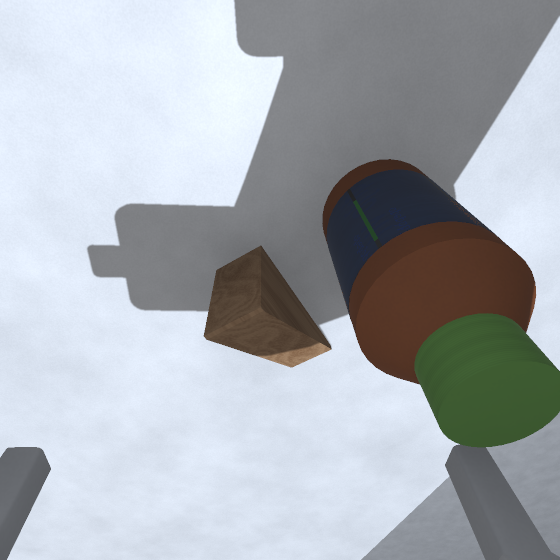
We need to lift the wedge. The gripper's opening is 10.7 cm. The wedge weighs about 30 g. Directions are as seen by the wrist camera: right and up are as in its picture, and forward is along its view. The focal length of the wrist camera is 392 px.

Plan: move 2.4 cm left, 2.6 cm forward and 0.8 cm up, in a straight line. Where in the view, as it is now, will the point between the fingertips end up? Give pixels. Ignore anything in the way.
(188, 397)

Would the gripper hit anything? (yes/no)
no
